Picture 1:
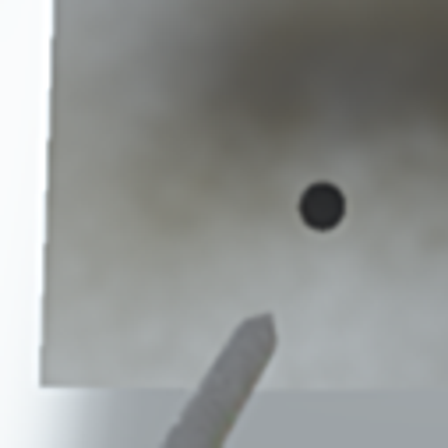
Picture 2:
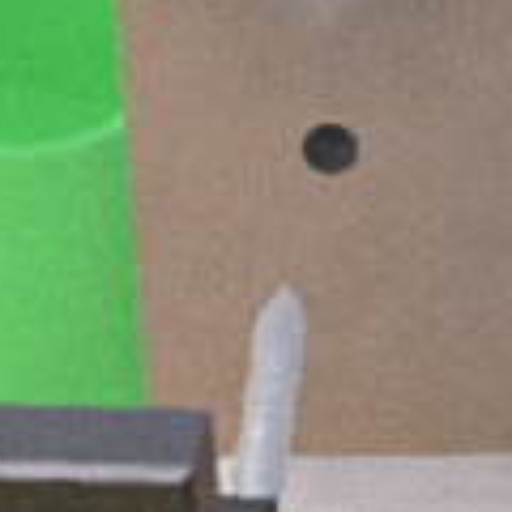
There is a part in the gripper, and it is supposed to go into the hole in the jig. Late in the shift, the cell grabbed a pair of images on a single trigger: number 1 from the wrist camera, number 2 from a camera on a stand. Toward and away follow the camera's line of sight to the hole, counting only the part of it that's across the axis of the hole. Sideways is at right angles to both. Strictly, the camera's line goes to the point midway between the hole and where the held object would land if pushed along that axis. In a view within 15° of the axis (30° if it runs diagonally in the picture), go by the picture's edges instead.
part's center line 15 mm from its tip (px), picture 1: (224, 390)
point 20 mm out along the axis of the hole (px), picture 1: (290, 271)

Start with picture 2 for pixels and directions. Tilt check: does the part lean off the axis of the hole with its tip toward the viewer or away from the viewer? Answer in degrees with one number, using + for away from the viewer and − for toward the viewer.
2

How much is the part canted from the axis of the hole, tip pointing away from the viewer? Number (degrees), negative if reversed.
2
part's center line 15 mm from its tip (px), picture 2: (272, 387)
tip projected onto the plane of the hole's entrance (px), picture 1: (312, 229)
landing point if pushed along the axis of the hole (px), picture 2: (304, 139)

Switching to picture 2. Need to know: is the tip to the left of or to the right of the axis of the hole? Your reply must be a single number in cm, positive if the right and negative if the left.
-0.23

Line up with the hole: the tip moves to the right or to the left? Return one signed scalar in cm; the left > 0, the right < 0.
-0.23
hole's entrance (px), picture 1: (322, 206)
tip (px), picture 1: (269, 315)
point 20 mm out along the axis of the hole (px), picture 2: (317, 271)

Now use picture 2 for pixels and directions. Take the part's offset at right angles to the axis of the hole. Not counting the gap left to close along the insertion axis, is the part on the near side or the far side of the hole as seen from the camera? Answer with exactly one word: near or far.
near

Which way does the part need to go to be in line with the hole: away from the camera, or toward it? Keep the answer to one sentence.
It needs to go away from the camera.
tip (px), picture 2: (286, 289)
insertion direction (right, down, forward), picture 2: [0.04, -0.38, 0.92]
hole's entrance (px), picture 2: (330, 149)
